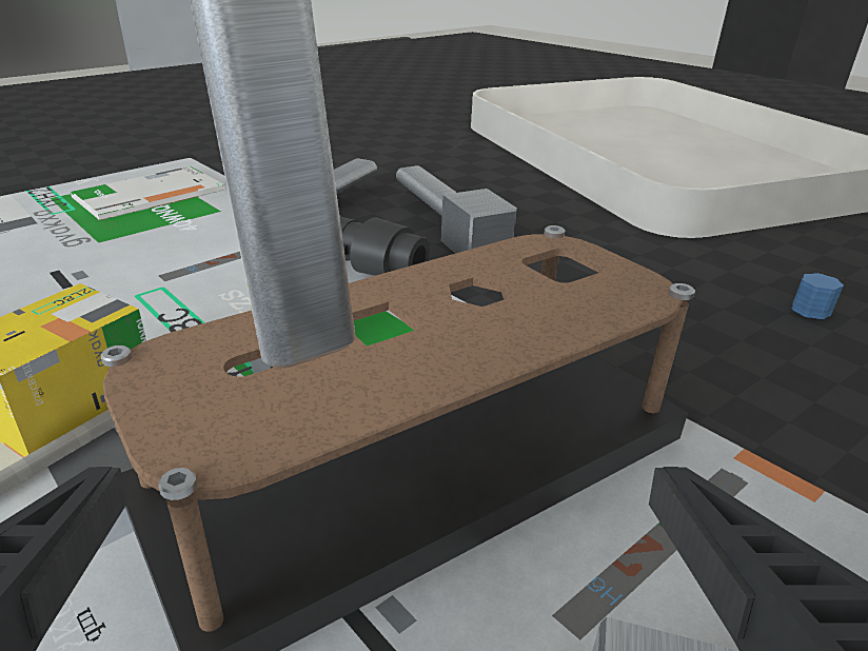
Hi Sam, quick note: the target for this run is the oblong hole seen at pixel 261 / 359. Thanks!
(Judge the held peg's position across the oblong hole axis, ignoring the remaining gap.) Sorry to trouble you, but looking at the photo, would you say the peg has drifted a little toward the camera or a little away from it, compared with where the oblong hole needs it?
toward
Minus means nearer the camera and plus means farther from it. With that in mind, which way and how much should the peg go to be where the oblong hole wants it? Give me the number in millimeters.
+32.6 mm
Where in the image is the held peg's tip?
(310, 352)
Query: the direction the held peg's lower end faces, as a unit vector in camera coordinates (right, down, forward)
[0.10, 0.91, 0.41]
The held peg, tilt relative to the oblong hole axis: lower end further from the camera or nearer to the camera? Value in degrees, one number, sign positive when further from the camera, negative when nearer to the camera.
-9.0
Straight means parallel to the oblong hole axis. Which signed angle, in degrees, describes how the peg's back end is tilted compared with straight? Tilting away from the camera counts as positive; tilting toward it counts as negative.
+9.0°
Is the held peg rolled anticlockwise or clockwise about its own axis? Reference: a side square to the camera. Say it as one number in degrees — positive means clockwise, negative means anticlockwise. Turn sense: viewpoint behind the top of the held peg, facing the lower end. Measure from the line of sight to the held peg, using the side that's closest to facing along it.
-21.4
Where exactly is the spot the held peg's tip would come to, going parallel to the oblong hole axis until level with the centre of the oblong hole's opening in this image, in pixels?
(318, 448)
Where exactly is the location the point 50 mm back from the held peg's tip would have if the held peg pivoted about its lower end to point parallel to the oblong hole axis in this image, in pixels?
(283, 27)
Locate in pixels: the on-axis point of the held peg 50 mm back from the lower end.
(256, 27)
